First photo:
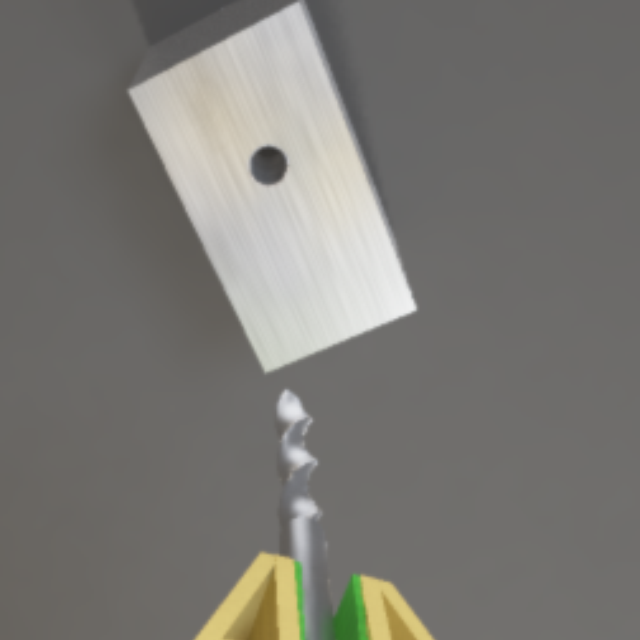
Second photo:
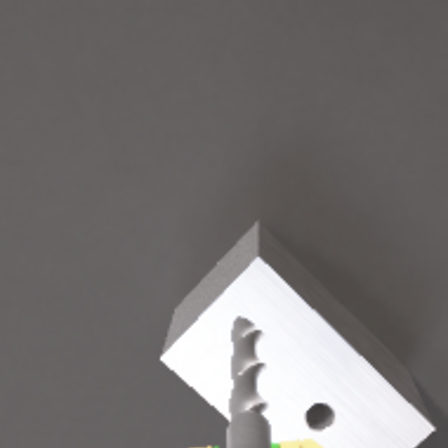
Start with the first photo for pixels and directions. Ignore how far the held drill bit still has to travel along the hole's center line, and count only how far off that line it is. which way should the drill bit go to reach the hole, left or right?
left

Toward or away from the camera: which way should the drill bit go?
Toward the camera

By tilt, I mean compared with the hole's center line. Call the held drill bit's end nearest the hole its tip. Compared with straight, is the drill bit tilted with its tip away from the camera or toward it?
It's tilted with its tip away from the camera.

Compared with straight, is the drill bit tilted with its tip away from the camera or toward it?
It's tilted with its tip away from the camera.

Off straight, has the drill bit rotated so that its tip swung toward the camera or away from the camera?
Away from the camera
